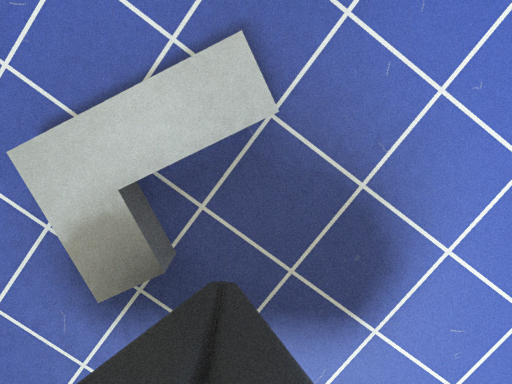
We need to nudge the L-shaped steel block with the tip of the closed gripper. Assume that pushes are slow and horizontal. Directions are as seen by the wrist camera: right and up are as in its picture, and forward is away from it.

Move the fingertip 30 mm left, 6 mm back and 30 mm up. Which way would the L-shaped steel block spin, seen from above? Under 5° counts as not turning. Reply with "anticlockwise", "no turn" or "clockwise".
clockwise

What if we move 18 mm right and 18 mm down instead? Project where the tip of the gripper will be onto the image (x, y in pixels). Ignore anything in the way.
(279, 357)
